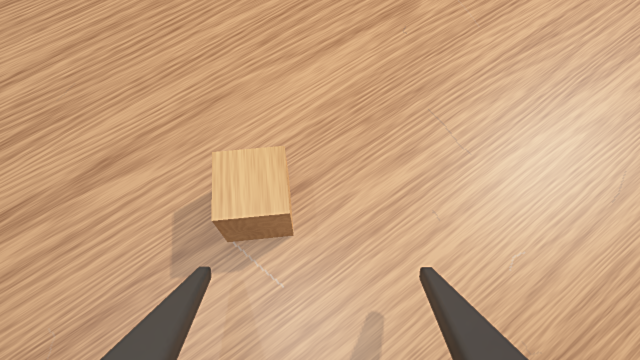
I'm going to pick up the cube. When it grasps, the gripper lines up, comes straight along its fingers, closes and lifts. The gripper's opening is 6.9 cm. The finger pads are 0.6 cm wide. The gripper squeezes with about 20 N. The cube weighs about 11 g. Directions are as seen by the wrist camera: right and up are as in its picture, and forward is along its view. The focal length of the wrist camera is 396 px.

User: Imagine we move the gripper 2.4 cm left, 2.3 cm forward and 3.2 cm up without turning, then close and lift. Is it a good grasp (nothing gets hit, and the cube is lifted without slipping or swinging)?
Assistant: Yes.

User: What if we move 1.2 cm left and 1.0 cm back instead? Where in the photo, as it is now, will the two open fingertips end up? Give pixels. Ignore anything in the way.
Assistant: [161, 280] and [387, 280]
